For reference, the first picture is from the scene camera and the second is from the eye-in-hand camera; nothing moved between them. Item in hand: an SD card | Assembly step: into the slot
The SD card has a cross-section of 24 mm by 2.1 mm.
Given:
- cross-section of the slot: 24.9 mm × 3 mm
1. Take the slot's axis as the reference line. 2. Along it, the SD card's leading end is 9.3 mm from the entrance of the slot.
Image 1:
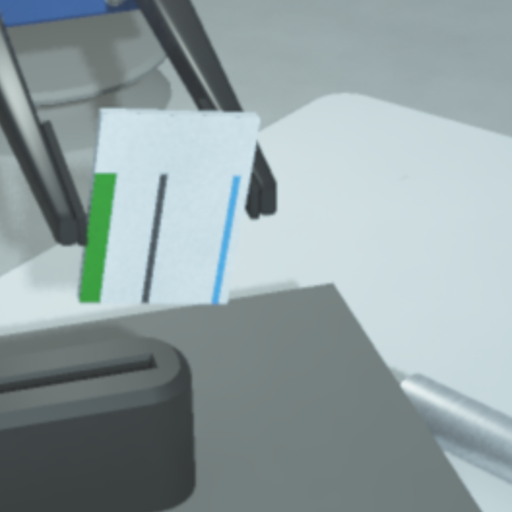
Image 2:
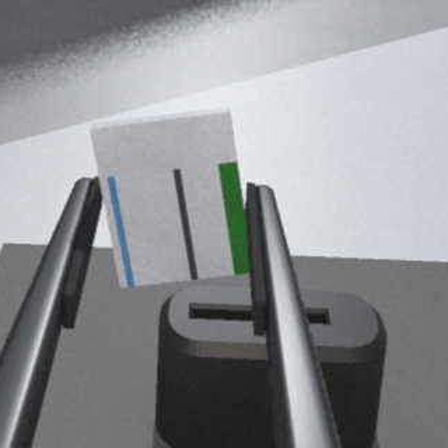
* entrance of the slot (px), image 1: (74, 373)
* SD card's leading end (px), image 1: (152, 300)
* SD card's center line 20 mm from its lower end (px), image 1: (169, 186)
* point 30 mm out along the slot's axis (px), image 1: (59, 206)
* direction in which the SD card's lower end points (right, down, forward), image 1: [-0.11, 0.86, 0.49]
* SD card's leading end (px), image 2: (186, 277)
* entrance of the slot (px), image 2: (259, 313)
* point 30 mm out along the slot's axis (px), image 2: (269, 170)
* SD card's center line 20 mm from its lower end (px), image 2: (170, 179)
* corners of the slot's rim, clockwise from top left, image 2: (192, 305), (324, 310), (326, 321), (192, 316)
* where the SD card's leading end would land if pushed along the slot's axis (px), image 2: (184, 321)
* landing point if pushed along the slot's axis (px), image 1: (154, 350)

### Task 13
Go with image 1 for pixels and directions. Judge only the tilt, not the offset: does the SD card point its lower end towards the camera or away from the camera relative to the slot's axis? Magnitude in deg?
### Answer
2 degrees towards

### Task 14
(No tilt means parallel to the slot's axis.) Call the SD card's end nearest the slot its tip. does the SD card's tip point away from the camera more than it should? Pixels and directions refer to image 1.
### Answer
no

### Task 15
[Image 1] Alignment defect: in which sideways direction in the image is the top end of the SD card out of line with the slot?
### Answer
Right

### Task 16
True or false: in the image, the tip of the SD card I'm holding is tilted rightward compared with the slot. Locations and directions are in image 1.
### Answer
False

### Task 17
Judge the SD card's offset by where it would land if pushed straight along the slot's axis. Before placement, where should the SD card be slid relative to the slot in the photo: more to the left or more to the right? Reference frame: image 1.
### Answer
It should be slid more to the left.

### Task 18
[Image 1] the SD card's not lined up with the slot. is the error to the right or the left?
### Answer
to the right

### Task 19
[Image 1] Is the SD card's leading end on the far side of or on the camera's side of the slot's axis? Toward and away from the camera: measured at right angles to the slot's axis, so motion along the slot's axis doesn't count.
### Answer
far side

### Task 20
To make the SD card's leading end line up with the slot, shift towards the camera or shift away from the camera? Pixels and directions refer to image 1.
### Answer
towards

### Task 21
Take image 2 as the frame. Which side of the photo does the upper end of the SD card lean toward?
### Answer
The left.
